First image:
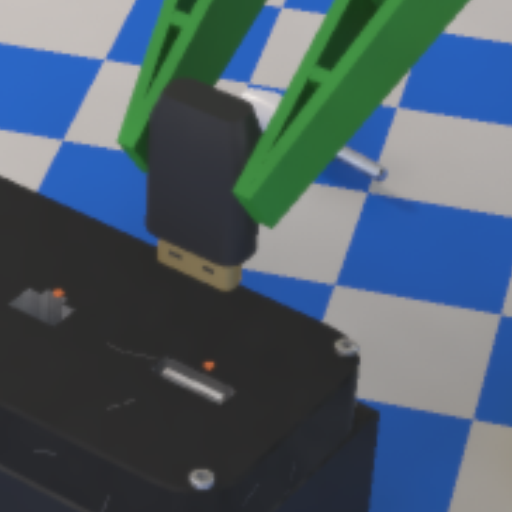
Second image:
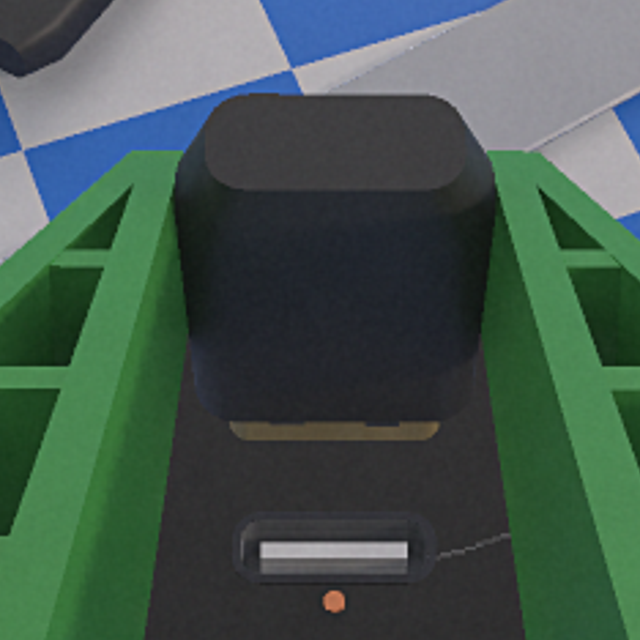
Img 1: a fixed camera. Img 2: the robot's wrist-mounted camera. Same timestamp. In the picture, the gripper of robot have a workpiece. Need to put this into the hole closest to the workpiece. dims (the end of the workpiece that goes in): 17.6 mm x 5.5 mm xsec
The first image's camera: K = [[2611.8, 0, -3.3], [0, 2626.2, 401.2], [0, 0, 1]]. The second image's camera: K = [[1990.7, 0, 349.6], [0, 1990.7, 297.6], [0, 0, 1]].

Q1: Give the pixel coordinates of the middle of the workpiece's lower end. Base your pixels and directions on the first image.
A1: (199, 269)

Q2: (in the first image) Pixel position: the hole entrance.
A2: (193, 380)

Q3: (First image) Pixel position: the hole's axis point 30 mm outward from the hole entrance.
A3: (199, 259)

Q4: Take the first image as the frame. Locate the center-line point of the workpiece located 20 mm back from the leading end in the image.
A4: (203, 184)

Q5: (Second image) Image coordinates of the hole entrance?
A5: (334, 547)

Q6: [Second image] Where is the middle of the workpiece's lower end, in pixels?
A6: (334, 412)

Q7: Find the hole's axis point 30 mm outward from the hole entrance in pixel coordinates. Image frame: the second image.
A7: (334, 398)

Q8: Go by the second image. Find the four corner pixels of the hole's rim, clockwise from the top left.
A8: (241, 519), (426, 519), (427, 575), (240, 574)

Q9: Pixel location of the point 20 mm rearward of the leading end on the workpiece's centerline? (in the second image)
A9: (334, 288)

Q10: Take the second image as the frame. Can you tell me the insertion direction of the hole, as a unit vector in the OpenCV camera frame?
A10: [-0.01, 0.52, 0.86]

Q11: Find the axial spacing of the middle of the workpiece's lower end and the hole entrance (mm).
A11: 27

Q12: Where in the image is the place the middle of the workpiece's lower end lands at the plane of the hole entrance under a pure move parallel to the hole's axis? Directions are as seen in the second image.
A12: (333, 547)

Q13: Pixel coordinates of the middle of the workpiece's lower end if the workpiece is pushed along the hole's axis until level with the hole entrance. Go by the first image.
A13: (193, 380)

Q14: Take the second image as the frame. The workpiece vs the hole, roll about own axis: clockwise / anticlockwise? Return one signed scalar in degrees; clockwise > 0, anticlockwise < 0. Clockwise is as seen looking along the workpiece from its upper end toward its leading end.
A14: 0

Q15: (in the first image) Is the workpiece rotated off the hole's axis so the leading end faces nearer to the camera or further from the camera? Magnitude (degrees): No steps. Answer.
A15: 0 degrees
